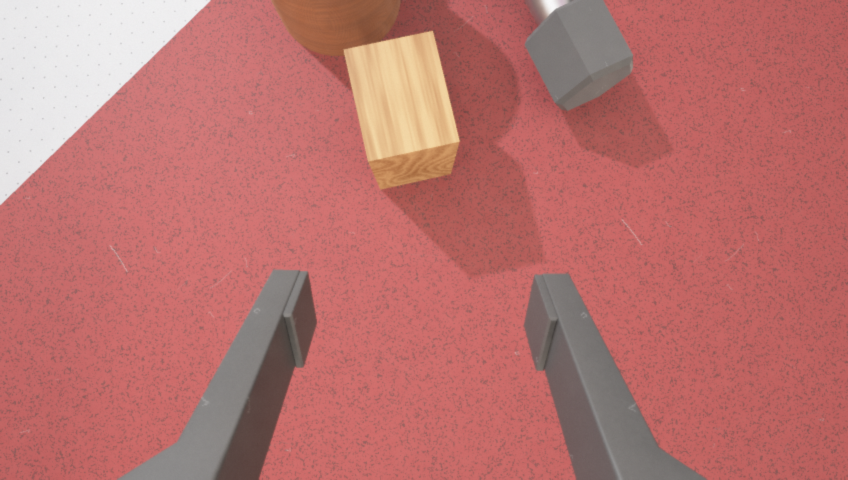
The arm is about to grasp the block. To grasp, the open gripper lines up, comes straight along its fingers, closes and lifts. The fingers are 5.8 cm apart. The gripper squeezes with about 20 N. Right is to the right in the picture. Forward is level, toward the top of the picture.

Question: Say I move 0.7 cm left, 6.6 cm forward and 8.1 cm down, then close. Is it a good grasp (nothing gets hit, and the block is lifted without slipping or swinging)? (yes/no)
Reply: no
